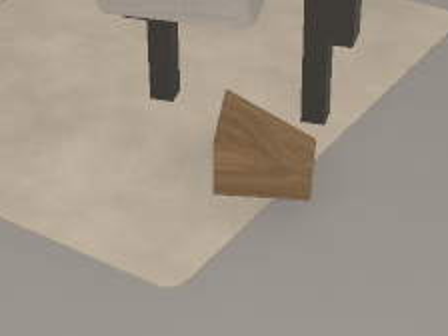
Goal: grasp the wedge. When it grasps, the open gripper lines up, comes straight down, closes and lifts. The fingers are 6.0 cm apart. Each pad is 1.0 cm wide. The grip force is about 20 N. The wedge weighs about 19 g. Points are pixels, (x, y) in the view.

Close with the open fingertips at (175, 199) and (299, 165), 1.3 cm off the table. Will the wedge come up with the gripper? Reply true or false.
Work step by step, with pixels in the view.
Way in: clear.
The fingers overlap it by 0.7 cm from their tips.
They meet a corner or a slope.
That's too steep for friction to hold.
Answer: false
